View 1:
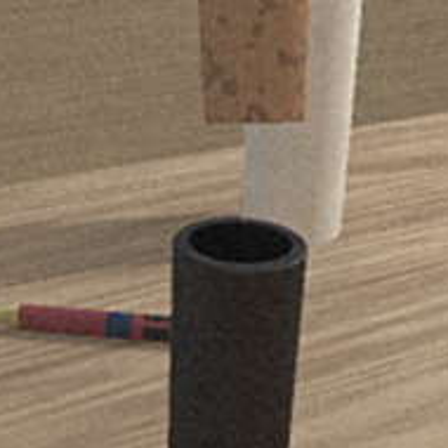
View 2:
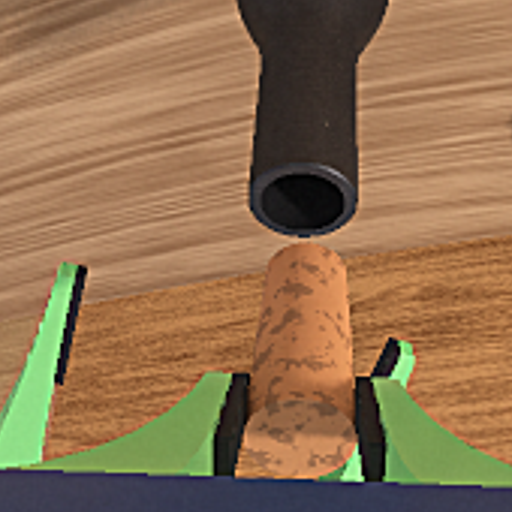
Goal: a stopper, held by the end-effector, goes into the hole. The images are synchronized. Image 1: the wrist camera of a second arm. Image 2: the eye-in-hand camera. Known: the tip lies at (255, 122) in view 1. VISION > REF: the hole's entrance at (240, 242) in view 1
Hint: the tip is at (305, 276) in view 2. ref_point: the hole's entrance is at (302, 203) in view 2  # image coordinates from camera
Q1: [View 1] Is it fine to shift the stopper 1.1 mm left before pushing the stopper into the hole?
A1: No. Swing the stopper's tail end 5° right and 15° closer to the camera, pivoting on its tip. Then make that move, and guide it straight in.

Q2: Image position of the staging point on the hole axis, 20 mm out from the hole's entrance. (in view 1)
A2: (248, 97)

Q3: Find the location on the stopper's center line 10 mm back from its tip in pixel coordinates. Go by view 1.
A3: (253, 40)

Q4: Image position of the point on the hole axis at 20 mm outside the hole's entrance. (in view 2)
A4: (298, 290)

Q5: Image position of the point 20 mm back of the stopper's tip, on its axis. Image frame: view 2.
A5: (303, 352)

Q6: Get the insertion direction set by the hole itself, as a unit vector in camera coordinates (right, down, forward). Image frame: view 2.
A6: [0.03, -0.89, 0.45]

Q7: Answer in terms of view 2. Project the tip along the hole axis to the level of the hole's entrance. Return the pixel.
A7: (308, 203)

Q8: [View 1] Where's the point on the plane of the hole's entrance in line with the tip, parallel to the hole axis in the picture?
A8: (247, 241)
